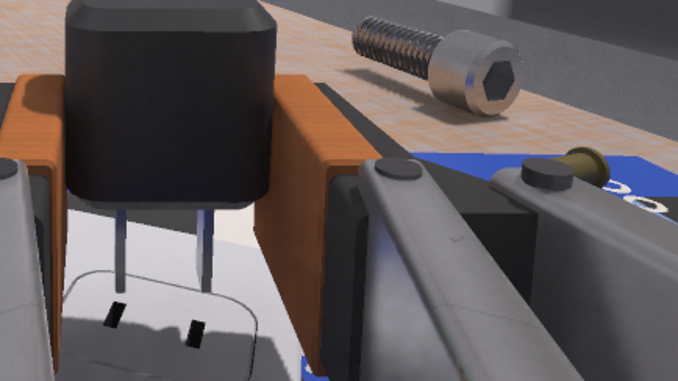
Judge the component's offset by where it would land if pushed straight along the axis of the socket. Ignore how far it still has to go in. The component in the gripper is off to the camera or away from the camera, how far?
To the camera, 0.9 mm.
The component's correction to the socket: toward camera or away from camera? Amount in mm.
Away from camera, 0.9 mm.
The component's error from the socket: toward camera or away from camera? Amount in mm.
Toward camera, 0.9 mm.
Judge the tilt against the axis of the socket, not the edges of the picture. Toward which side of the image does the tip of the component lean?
Right
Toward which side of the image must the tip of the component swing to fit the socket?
Left
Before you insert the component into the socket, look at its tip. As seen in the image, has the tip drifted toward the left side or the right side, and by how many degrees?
The right side, 4 degrees
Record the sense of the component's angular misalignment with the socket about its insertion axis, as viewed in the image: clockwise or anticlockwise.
anticlockwise
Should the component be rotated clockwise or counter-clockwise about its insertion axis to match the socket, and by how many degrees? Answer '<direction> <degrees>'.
clockwise 16
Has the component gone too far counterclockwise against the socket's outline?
Yes
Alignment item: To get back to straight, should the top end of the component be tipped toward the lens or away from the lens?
The top end should be tipped 3° away from the lens.
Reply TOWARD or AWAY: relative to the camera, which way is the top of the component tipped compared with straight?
TOWARD
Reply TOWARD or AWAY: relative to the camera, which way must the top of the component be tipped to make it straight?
AWAY
